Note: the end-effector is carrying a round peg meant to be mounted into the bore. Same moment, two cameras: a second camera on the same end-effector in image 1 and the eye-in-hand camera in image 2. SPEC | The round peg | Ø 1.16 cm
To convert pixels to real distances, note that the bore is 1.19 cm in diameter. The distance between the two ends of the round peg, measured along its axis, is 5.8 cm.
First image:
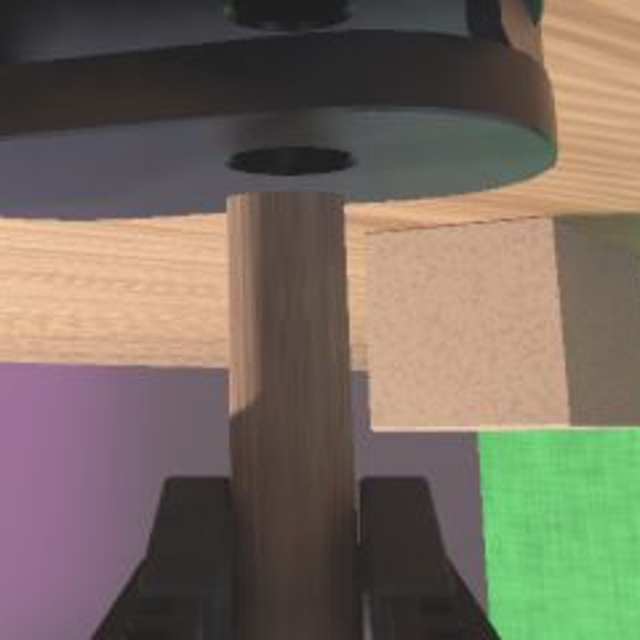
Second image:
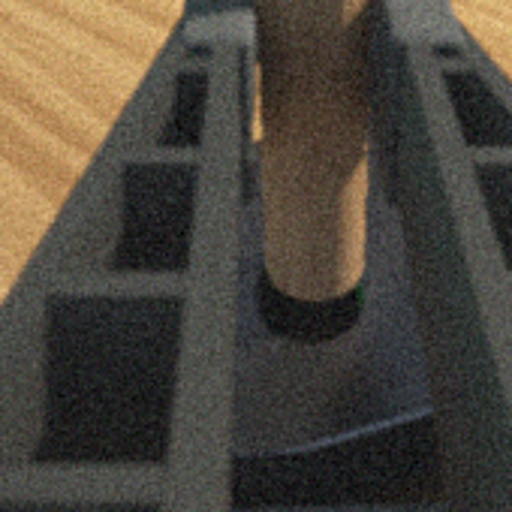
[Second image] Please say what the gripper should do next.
Tilt the round peg's back end 5° towards the camera, pivoting on its tip. Move the round peg 0.6 mm left and 2.9 mm towards the camera. Then slide it straight in.
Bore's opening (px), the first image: [291, 162]
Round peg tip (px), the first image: [285, 197]
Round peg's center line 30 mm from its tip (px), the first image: [294, 527]
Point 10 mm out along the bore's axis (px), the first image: [293, 266]
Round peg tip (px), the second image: [314, 260]
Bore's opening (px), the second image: [309, 294]
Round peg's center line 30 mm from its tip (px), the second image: [313, 76]
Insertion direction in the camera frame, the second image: [0.02, 0.72, 0.70]
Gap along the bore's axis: 2.9 mm
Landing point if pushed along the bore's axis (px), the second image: [314, 274]
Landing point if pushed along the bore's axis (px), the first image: [284, 168]
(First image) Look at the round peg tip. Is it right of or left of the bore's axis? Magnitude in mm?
Left, 0.7 mm
